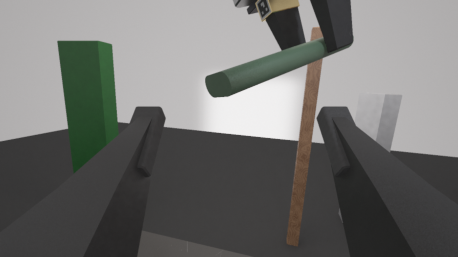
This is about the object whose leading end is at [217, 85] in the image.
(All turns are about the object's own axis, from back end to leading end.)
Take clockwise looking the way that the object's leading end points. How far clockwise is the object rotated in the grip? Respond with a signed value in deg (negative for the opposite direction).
-8
